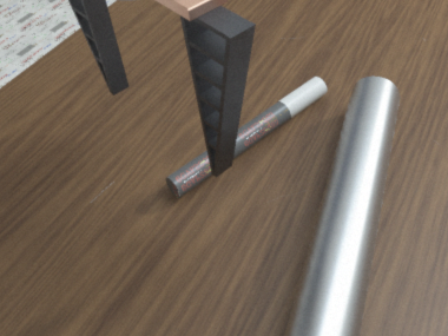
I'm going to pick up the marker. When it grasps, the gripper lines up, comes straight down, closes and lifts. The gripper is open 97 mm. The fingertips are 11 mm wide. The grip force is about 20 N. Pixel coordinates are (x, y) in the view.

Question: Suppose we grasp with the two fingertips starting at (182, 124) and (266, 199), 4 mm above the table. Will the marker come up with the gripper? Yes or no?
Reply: Yes
